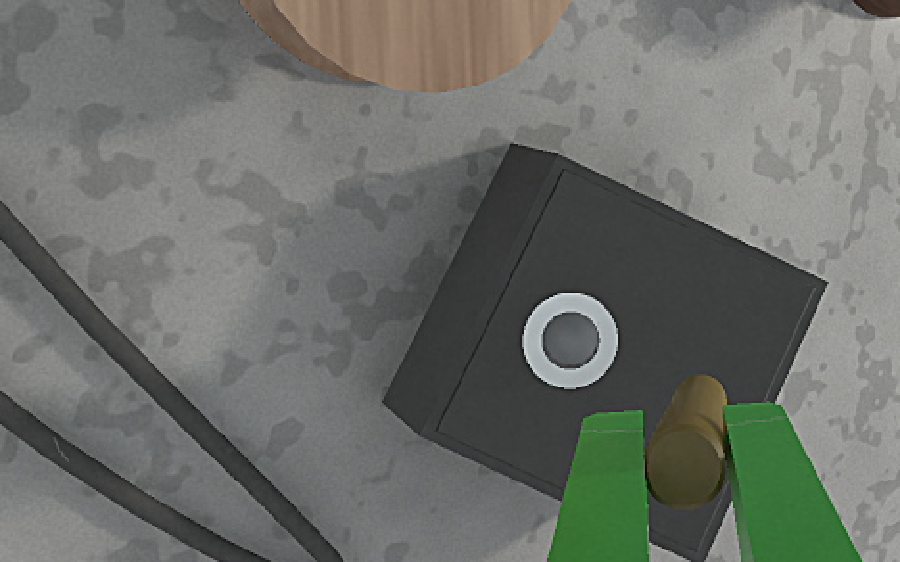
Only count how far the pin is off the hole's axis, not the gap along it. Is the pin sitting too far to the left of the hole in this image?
No
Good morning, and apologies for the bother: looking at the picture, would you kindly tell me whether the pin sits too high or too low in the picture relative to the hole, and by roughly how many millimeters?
Too low, by 9.6 mm
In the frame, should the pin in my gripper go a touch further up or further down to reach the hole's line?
up
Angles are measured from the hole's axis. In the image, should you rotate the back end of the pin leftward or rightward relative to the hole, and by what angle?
Rightward, 7°
